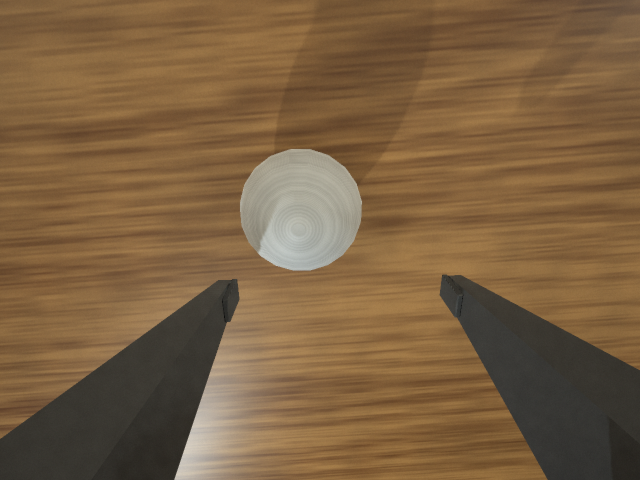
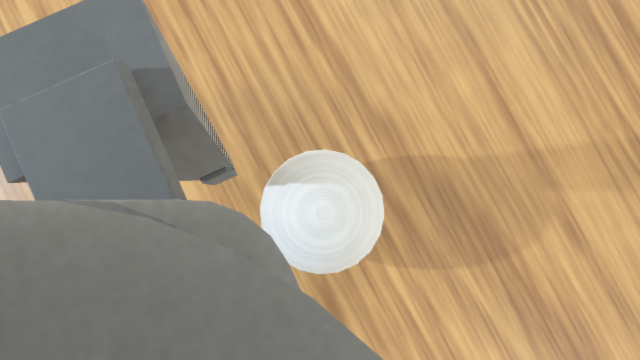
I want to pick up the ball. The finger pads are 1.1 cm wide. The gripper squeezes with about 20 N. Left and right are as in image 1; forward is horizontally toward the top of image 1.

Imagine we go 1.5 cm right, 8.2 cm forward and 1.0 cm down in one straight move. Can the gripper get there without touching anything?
No
